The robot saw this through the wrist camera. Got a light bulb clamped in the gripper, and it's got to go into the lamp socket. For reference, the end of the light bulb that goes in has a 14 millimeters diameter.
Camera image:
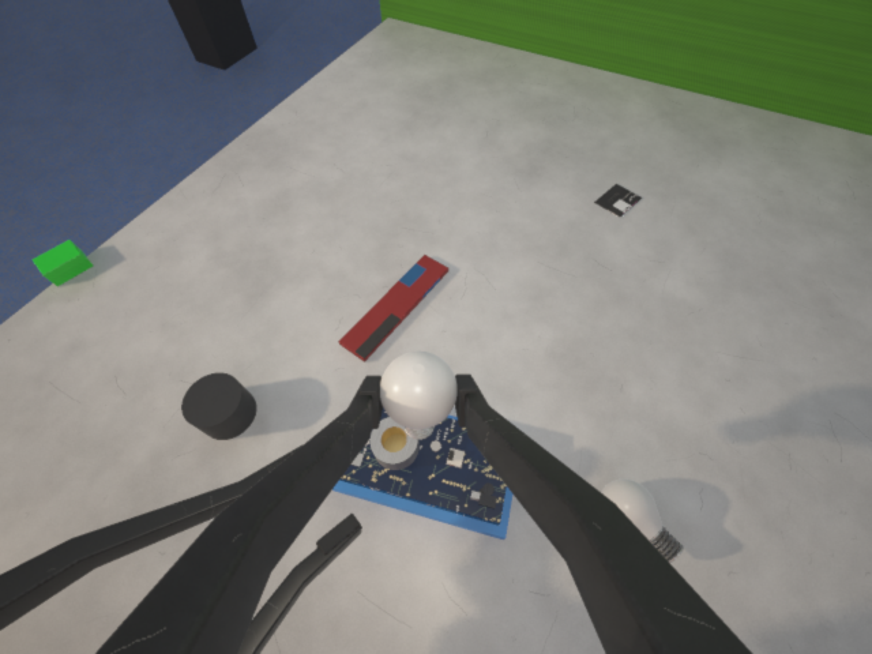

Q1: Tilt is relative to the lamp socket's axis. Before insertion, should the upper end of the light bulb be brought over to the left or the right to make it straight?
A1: left

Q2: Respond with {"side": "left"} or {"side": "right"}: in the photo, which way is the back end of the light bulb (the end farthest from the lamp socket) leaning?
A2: {"side": "right"}

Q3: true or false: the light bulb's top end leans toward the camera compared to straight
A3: false

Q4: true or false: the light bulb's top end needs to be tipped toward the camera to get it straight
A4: true

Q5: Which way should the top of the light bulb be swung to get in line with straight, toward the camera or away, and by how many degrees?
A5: Toward the camera, 6°

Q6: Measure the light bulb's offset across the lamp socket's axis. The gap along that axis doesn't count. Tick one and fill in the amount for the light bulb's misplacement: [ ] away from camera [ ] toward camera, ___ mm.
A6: Toward camera, 15.6 mm

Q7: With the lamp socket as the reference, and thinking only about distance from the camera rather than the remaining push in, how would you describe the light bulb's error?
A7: Closer to the camera than the target

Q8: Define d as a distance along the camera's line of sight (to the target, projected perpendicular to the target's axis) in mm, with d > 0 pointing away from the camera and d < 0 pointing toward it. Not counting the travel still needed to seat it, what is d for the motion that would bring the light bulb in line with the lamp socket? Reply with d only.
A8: 15.6

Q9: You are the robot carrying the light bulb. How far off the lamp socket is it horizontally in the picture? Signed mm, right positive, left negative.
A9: +14.0 mm

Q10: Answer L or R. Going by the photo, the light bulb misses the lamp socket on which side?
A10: R
